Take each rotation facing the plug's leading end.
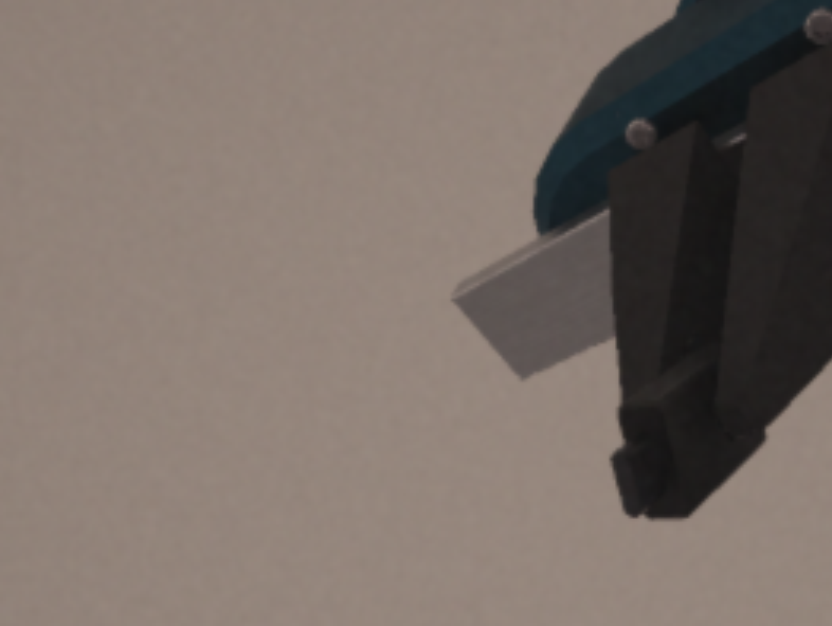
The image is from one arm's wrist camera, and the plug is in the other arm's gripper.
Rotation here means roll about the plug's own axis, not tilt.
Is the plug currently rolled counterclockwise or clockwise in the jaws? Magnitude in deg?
14° clockwise
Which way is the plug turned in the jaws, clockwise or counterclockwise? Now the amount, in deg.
14° clockwise
